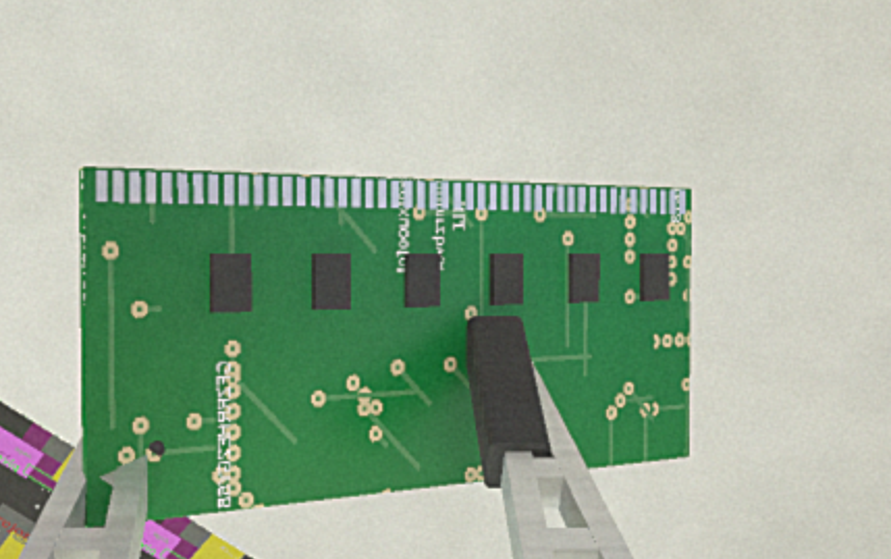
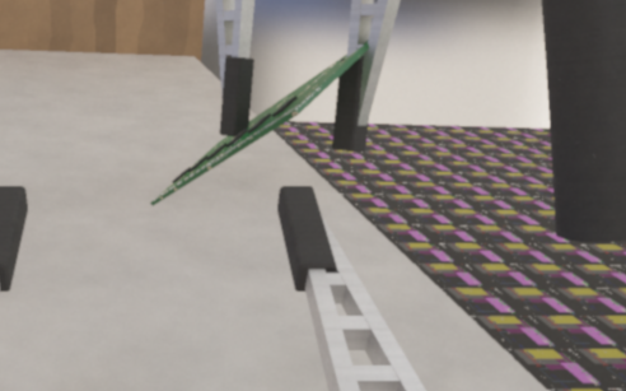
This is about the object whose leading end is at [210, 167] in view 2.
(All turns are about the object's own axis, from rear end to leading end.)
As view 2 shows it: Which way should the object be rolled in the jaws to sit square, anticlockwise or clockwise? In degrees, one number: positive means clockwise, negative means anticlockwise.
29
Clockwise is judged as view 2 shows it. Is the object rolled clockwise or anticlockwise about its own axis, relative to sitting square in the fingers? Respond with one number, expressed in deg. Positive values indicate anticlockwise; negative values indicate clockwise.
29
